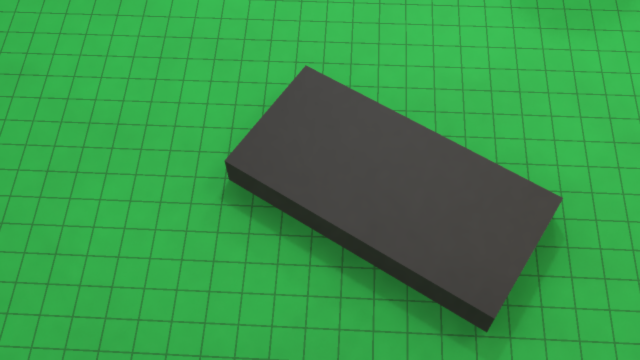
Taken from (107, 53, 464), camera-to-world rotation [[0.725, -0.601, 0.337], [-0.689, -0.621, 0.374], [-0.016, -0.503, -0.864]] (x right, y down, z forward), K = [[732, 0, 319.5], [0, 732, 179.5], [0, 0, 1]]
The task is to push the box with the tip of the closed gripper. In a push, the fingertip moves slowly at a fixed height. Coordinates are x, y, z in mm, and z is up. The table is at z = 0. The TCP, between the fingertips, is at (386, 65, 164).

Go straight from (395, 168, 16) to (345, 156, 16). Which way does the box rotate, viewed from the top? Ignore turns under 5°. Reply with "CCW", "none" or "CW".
CW
